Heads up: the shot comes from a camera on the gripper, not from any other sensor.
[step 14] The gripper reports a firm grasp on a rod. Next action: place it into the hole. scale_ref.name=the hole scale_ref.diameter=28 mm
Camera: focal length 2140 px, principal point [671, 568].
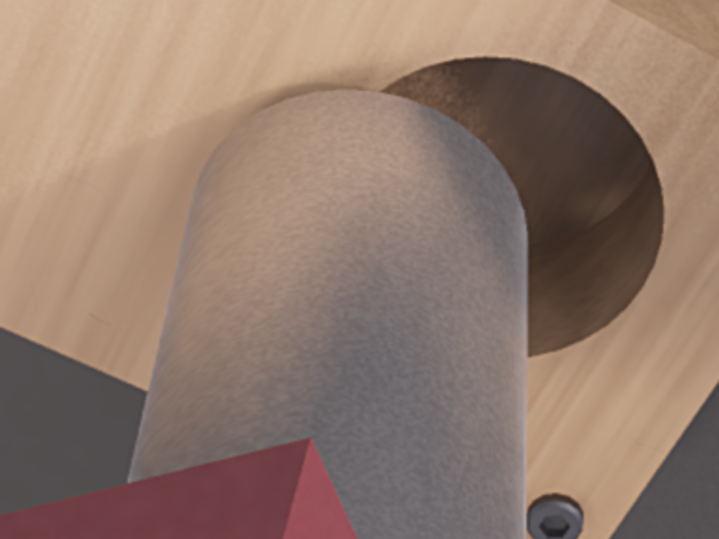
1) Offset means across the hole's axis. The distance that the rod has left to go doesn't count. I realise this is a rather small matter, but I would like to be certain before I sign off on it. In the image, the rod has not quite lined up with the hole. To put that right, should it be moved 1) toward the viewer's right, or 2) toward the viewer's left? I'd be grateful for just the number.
1

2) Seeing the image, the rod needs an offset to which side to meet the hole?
The right

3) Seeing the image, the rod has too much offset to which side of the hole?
The left

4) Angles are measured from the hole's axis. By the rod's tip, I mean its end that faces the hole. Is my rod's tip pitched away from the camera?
No.

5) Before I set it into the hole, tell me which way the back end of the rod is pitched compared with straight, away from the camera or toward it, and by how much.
Away from the camera by 3°

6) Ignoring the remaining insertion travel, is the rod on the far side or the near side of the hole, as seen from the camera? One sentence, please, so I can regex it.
It is on the far side.

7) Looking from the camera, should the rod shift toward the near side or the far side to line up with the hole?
Near side

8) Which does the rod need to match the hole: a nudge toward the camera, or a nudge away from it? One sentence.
It needs a nudge toward the camera.

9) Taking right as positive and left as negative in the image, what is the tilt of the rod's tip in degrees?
-3°

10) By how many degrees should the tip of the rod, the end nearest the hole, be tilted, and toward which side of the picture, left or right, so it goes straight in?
3° to the right

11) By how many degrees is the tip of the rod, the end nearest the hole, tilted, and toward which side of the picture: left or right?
3° to the left
